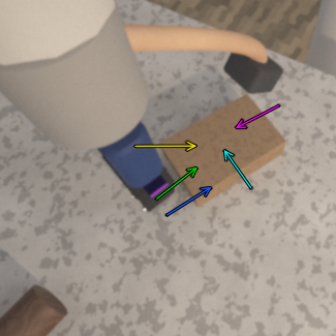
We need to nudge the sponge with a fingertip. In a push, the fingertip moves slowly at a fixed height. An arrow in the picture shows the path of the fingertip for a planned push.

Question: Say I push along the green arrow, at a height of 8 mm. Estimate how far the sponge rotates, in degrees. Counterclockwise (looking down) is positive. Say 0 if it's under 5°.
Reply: 0
